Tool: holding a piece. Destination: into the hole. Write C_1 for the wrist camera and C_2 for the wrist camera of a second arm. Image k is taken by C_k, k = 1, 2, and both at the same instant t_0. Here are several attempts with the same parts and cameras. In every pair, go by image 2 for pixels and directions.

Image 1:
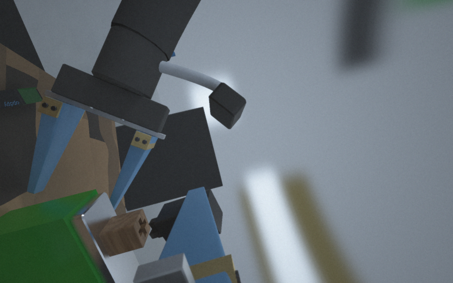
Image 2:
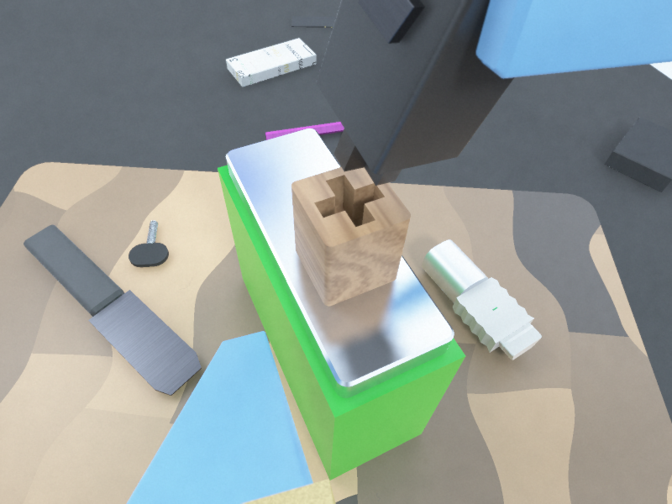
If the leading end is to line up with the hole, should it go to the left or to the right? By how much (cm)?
0.40 cm left
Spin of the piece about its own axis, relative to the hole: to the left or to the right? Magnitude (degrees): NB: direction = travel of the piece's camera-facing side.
3° right
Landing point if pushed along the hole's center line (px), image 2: (364, 191)
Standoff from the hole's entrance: 1.29 cm

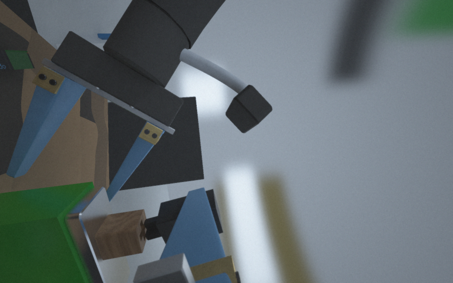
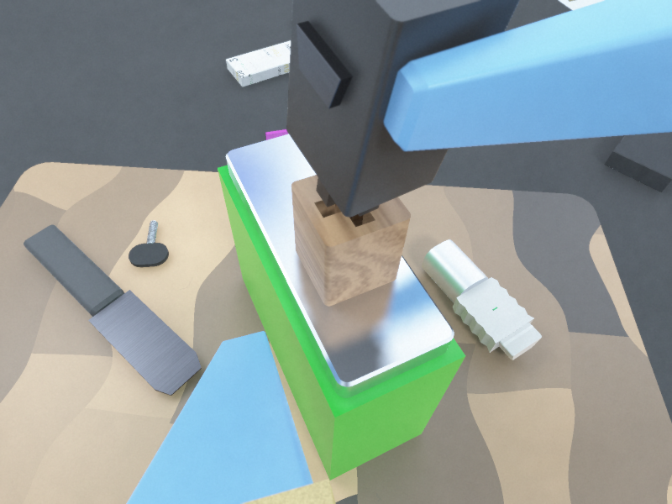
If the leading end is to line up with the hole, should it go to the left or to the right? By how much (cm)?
0.00 cm
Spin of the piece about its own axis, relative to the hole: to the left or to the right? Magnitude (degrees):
5° right
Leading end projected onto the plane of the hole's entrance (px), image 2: (349, 199)
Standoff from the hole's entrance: 0.47 cm

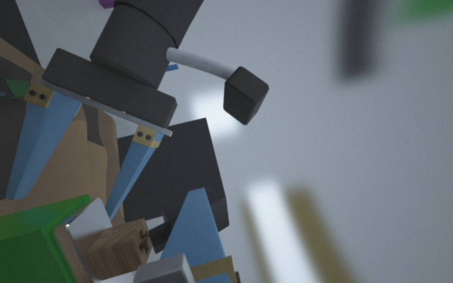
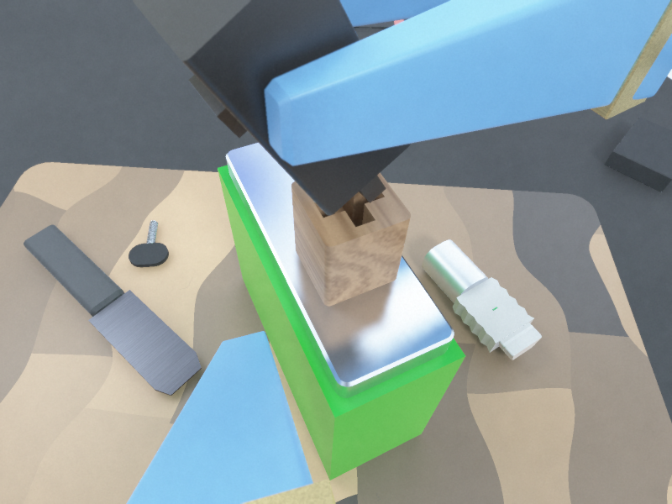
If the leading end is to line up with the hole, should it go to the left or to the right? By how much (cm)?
0.22 cm left
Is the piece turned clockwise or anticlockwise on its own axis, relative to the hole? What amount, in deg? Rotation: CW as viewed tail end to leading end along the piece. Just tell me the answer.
7° anticlockwise
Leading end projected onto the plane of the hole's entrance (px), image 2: (357, 195)
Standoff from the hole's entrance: 0.69 cm

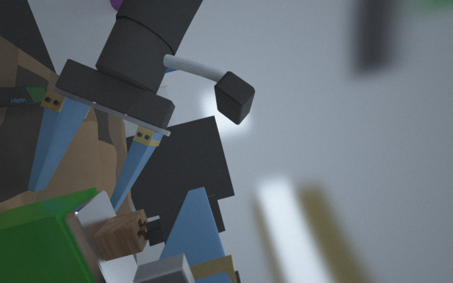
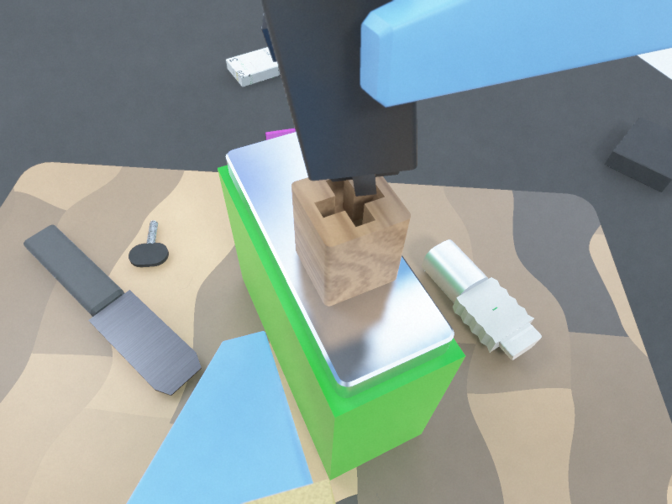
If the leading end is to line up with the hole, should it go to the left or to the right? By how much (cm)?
0.35 cm left
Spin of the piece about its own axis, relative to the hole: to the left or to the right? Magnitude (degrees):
25° left
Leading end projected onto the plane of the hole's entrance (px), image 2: (362, 187)
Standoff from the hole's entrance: 0.68 cm

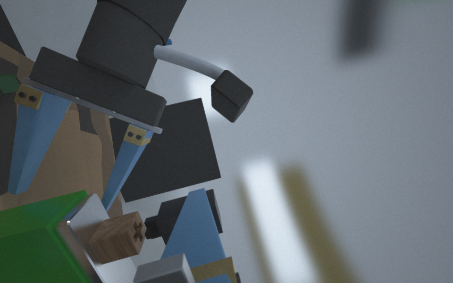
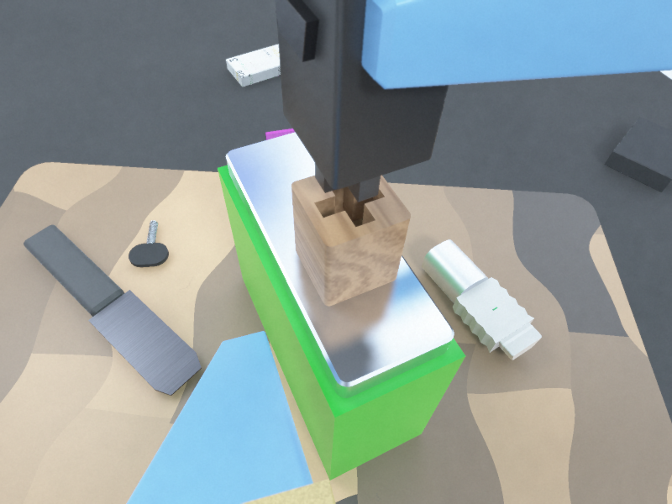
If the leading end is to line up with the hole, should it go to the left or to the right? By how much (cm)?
0.00 cm
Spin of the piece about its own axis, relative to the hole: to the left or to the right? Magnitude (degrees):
0°
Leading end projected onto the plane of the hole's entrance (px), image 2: (349, 199)
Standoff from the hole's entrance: 0.93 cm
